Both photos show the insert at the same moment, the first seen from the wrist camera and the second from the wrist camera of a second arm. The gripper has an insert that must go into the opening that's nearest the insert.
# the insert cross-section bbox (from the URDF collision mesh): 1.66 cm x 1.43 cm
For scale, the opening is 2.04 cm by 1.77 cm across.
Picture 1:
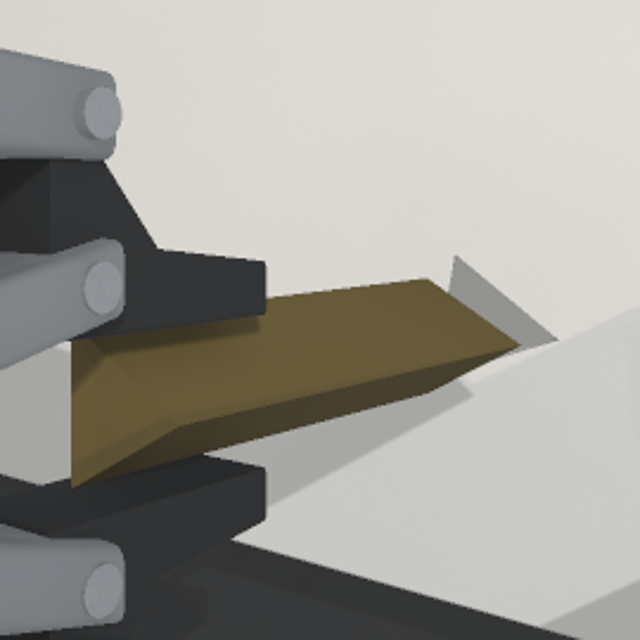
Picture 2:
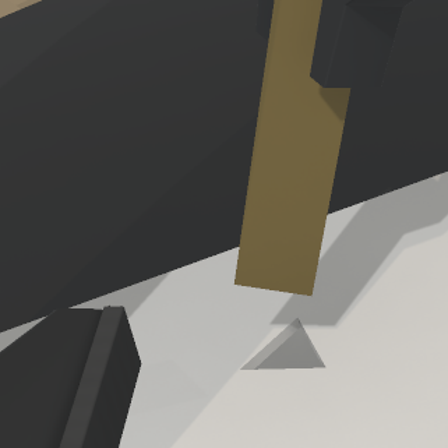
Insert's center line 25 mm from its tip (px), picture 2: (291, 175)
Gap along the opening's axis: 21.7 mm
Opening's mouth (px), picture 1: (481, 324)
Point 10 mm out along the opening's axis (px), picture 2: (277, 318)
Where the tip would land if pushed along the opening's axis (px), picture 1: (472, 313)
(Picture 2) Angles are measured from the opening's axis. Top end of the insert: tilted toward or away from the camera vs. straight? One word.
away
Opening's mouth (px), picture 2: (287, 351)
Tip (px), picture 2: (274, 279)
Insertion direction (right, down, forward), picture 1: [0.33, -0.06, 0.94]
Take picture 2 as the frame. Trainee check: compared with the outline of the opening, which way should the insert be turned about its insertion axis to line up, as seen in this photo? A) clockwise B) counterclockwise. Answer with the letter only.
A
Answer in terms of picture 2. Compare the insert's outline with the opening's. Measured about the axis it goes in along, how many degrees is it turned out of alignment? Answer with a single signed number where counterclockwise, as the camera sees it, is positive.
+11 degrees
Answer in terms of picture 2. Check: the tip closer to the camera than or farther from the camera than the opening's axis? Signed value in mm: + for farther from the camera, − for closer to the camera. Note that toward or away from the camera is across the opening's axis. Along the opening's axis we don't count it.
-1.2
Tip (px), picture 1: (457, 338)
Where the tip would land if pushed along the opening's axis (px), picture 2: (296, 351)
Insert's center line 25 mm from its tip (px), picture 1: (359, 359)
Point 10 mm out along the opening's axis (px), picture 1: (475, 335)
